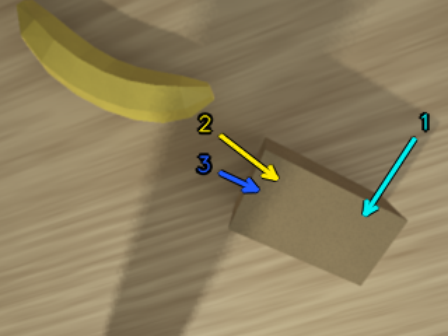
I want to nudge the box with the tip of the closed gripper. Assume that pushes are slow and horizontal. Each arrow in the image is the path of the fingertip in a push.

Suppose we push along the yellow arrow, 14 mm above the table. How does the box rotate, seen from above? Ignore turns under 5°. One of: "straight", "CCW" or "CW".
straight
